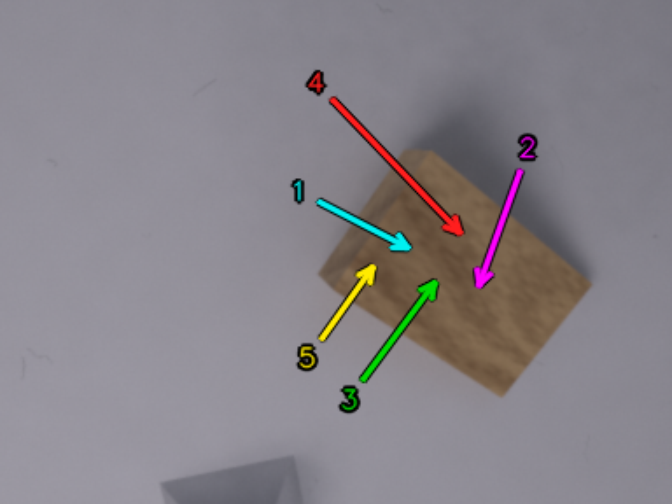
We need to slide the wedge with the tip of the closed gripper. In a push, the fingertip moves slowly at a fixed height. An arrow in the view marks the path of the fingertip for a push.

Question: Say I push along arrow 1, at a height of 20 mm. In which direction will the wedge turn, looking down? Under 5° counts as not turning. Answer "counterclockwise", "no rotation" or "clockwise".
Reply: no rotation
